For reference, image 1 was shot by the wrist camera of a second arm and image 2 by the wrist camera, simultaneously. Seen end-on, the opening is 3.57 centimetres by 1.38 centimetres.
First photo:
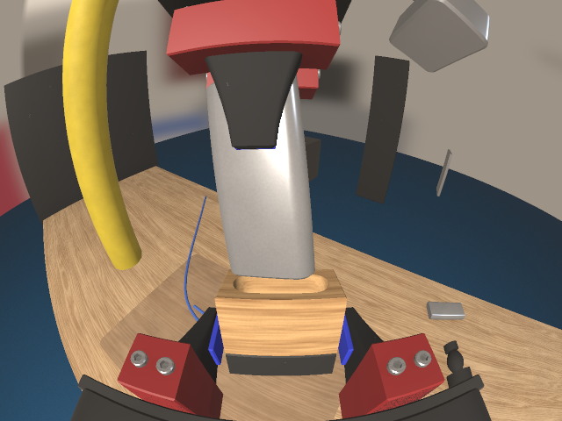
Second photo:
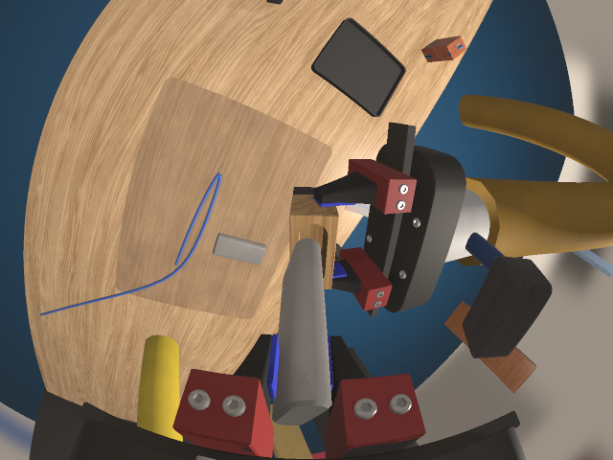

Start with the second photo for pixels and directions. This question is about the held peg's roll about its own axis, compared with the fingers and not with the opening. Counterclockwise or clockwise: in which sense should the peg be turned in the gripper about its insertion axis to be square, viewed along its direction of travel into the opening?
Counterclockwise
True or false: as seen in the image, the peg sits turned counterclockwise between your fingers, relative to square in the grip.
False
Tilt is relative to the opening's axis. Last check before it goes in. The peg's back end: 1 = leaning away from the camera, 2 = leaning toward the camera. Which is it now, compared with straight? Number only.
1
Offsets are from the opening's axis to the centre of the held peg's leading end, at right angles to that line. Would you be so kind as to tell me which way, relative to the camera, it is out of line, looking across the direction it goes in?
Away from the camera
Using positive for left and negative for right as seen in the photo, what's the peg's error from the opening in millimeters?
+5.9 mm
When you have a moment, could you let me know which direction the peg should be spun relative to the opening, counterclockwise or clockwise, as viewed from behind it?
Counterclockwise
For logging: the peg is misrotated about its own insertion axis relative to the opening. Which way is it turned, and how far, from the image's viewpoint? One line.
clockwise 16 degrees
